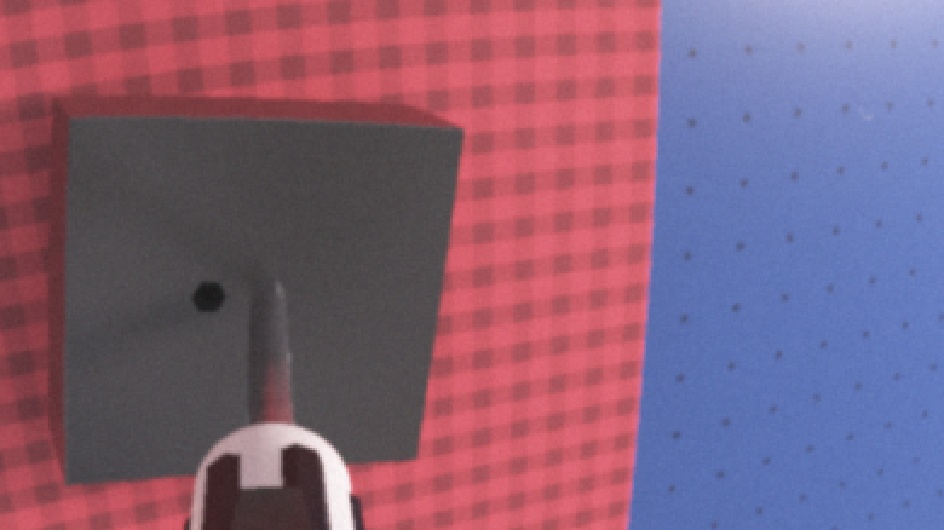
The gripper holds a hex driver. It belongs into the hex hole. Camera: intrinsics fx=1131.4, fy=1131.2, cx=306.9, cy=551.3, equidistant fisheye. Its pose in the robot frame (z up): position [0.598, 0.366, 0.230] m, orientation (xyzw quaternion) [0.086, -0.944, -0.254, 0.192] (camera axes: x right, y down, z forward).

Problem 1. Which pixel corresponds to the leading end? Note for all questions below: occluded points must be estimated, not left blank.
[267, 291]

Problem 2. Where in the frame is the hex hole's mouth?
[208, 297]

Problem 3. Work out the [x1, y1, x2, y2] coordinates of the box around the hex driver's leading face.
[251, 277, 283, 306]

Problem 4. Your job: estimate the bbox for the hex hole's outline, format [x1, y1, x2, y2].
[192, 281, 225, 312]

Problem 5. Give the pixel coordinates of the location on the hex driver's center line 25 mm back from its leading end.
[268, 335]

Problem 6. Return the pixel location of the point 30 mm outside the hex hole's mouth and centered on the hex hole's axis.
[251, 352]

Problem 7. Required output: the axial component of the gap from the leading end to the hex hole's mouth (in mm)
4.8 mm

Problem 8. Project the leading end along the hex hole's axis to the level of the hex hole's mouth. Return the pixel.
[260, 284]

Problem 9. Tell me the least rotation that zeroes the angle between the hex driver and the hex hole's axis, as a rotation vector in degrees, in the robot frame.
[3, -16, 0]

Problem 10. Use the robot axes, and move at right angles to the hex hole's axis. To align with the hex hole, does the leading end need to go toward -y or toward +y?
+y

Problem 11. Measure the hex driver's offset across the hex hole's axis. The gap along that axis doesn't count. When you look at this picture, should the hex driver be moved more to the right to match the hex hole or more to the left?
left

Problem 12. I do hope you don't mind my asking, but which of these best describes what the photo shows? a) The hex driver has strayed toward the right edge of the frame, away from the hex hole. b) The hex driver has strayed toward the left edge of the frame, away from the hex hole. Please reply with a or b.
a

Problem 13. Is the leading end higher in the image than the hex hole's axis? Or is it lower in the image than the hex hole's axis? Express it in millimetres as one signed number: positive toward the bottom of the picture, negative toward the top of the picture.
-1.4

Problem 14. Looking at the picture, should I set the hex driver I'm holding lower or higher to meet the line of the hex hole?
lower

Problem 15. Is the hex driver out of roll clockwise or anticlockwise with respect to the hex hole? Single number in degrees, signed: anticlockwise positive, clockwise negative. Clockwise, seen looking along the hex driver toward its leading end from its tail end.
6

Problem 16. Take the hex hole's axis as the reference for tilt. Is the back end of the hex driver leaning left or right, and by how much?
Left, 16°

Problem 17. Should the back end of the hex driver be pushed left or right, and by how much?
Right, 16°

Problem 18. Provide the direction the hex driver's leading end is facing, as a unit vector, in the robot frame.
[-0.28, -0.04, -0.96]

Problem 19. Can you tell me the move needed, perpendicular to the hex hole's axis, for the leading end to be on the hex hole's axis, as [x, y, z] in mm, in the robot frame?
[9.6, 4.2, 0.0]
